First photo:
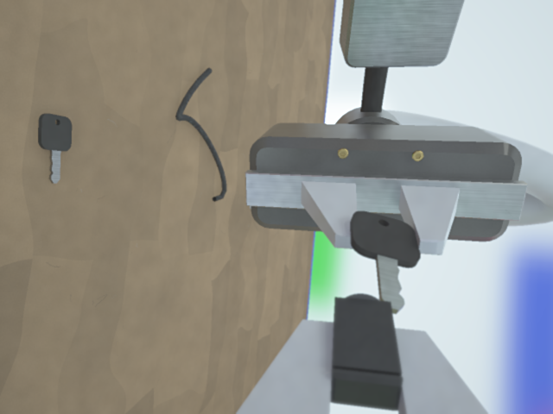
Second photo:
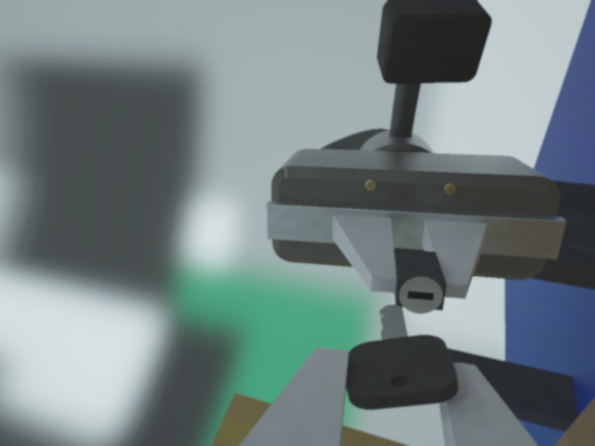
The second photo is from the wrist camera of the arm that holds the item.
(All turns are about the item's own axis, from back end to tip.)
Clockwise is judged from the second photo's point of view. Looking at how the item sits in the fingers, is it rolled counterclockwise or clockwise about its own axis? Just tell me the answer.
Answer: counterclockwise

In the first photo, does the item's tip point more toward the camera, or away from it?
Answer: toward
